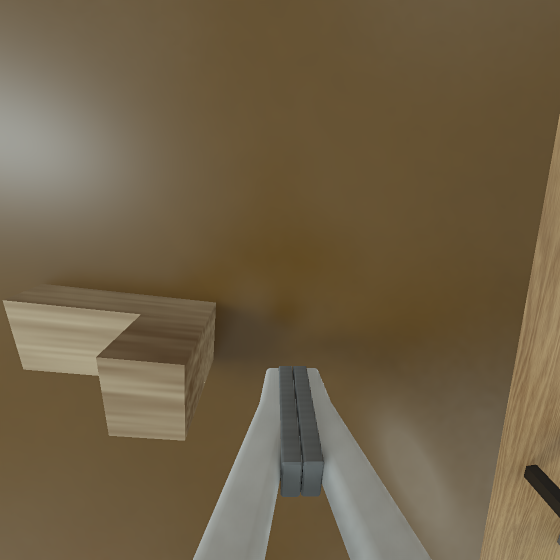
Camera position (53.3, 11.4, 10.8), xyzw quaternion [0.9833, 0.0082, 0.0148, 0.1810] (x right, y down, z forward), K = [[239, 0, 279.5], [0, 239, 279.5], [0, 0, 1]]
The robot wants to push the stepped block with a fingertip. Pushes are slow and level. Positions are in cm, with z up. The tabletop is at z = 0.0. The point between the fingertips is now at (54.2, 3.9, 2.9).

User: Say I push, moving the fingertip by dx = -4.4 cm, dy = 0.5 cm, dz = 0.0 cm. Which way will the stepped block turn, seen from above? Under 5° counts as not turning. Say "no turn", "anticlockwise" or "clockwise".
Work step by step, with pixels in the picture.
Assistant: The push goes from (291, 379) to (183, 370).
In the picture, it goes mostly left.
The center of mass is at (135, 346). Projected to the push's height, it's at (119, 364).
The push's line passes through the center of mass.
Pushing left, through the center of mass, slides it with almost no turn.
Answer: no turn
